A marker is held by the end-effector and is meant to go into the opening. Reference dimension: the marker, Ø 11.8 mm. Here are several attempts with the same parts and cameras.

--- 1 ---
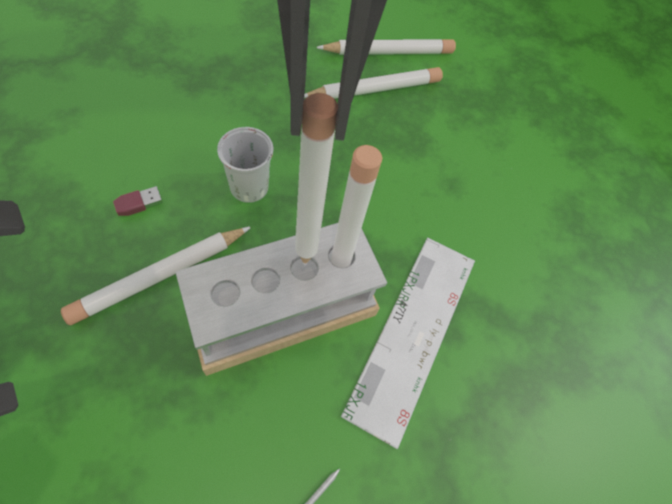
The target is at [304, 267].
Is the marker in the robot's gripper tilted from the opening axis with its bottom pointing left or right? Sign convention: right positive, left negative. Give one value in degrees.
0
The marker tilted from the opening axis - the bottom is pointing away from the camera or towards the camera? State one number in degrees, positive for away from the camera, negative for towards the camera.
0

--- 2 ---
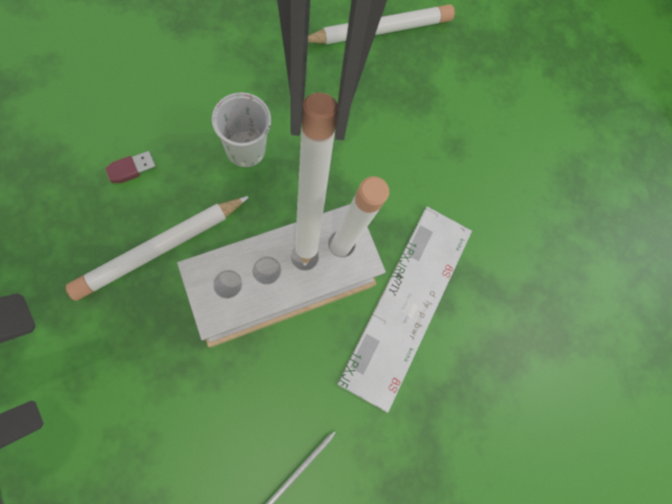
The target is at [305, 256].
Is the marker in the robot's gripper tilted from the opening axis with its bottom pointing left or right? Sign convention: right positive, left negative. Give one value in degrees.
1
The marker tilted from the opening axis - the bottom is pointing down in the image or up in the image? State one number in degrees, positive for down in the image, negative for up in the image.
14

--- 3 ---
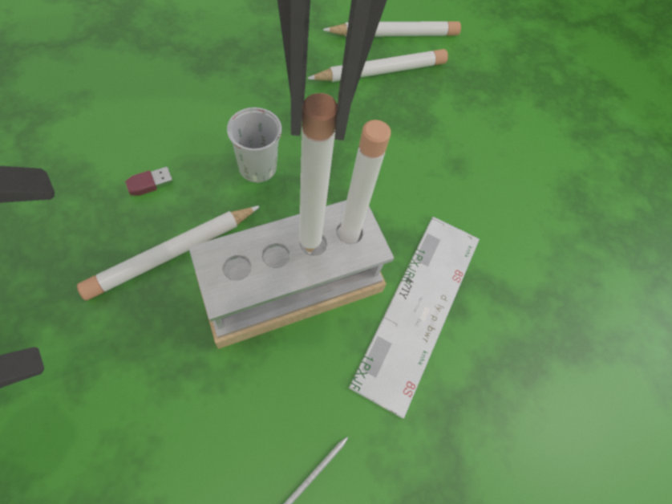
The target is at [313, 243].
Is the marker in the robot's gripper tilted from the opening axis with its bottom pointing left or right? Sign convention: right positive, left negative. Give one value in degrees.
1
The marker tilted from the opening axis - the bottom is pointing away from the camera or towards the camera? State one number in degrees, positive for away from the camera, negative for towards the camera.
2

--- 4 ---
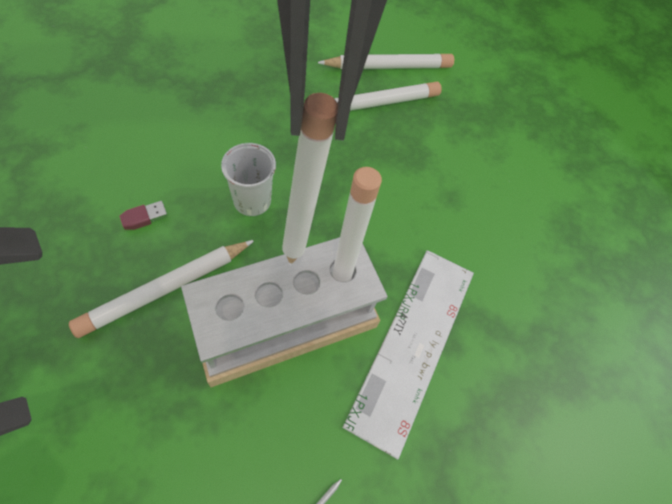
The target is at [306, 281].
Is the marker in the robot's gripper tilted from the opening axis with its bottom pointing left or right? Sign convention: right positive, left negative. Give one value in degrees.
-4
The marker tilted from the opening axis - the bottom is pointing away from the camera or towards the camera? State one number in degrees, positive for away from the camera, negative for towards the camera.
0
